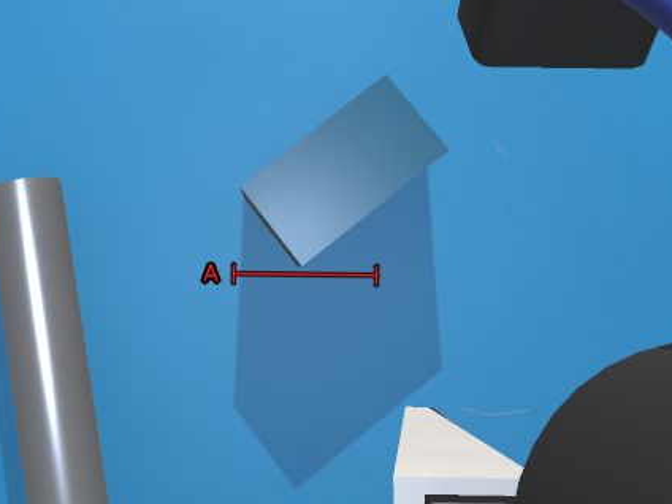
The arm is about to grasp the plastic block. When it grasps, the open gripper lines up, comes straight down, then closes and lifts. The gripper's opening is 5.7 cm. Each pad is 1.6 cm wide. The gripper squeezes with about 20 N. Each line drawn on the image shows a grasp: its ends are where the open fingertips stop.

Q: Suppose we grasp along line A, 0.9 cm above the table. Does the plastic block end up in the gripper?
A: No.
